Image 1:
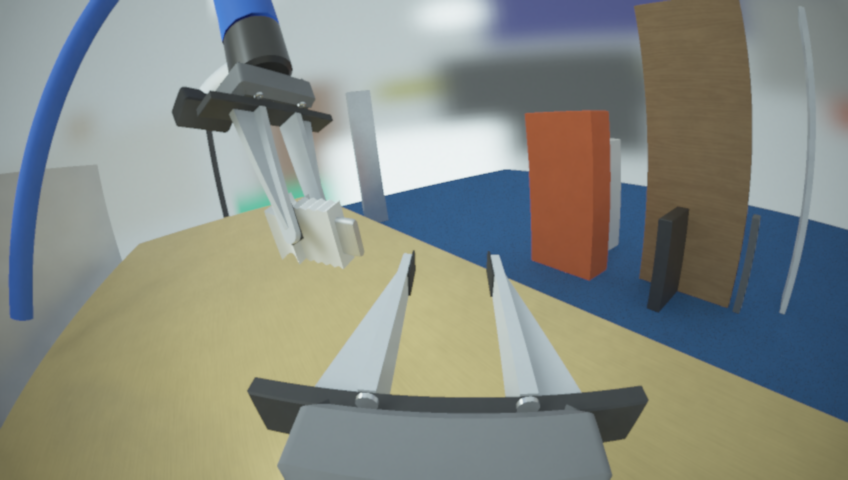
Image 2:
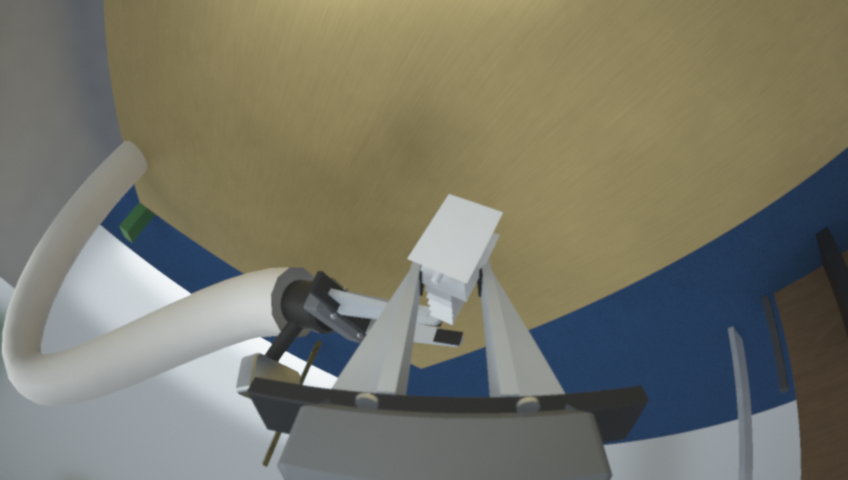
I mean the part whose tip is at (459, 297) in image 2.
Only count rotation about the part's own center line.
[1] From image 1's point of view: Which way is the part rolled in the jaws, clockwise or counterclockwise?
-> Counterclockwise
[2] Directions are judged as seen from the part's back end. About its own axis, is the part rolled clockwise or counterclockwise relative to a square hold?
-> Clockwise
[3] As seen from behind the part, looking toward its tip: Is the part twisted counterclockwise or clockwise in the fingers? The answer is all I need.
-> Clockwise
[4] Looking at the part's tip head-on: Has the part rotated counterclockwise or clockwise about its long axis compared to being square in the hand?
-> Counterclockwise
